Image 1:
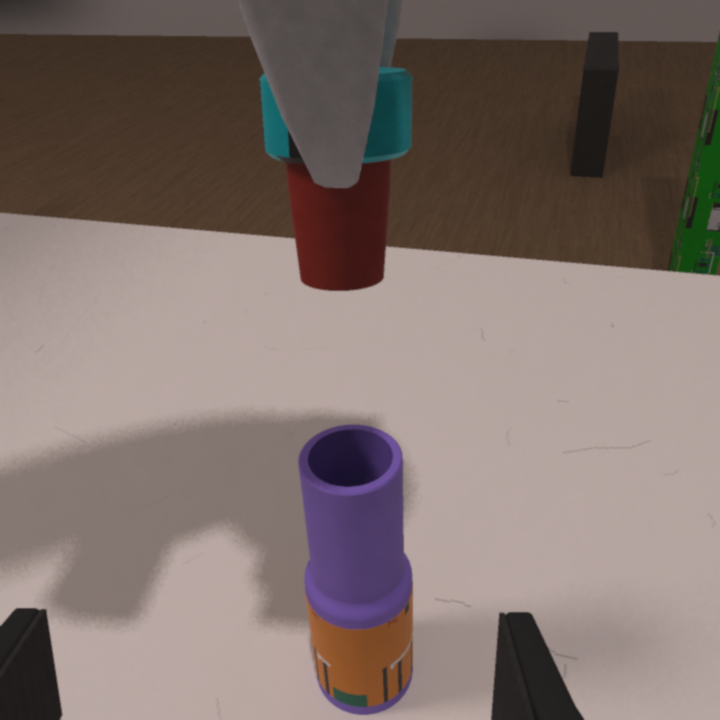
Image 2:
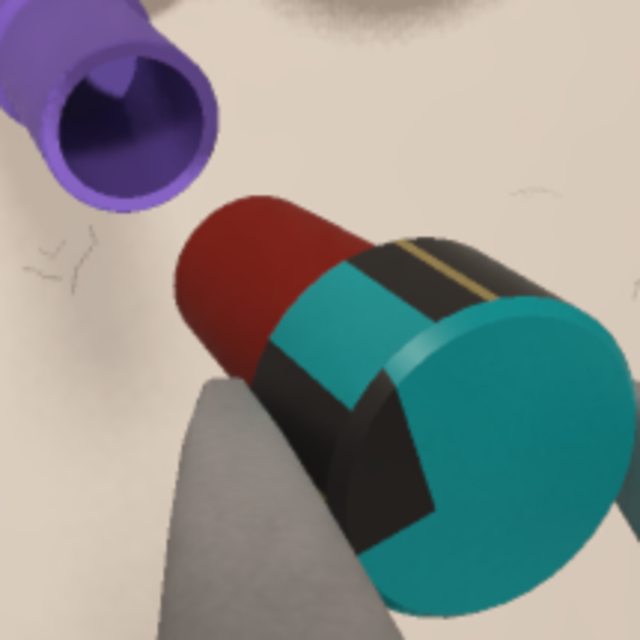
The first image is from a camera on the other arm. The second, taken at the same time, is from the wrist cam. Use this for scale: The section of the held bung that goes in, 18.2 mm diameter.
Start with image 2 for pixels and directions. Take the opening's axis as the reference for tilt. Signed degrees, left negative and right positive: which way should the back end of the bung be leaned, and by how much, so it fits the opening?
-9°
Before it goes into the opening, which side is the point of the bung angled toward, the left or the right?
It's angled toward the left.
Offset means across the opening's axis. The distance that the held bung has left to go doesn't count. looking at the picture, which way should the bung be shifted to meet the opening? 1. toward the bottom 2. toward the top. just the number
2
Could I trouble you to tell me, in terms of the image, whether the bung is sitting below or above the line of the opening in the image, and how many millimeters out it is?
Below, 0.7 mm
